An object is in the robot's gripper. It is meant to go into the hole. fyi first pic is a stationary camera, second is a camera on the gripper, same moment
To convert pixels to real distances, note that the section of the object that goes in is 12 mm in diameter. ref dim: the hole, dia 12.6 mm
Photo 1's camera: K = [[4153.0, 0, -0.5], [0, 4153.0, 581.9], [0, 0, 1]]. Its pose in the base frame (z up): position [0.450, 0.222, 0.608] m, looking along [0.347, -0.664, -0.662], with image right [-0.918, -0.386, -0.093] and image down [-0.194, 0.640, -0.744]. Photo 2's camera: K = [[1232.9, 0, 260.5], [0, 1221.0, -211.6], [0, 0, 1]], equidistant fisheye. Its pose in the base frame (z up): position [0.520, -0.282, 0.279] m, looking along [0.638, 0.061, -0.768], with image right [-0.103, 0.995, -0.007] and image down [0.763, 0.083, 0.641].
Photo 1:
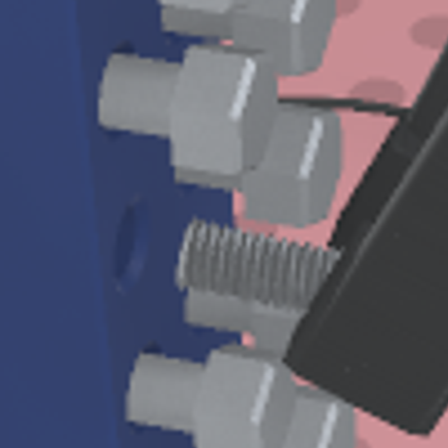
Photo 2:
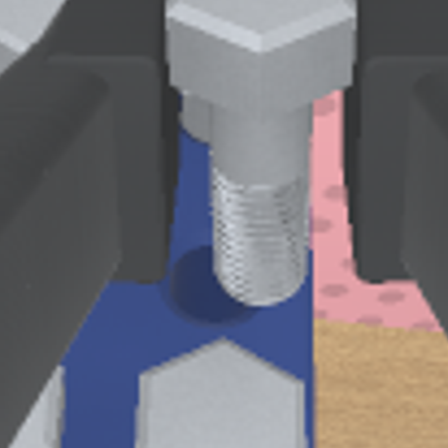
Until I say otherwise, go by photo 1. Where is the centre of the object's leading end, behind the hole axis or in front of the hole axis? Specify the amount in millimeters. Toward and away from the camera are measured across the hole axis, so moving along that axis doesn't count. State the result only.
7.0 mm in front
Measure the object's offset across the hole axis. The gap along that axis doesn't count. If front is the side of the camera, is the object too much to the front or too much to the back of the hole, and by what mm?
Too much to the front, 7.0 mm.
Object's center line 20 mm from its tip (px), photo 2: (260, 176)
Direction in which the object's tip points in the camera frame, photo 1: [-0.96, -0.22, 0.19]
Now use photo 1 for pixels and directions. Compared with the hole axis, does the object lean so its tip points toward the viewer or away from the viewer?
Toward
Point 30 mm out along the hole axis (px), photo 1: (305, 275)
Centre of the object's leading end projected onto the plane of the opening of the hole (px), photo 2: (252, 308)
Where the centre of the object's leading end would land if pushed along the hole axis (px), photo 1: (118, 240)
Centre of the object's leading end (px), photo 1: (186, 253)
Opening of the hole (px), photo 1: (132, 244)
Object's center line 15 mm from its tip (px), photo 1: (276, 272)
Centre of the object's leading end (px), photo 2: (260, 270)
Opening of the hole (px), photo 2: (214, 277)
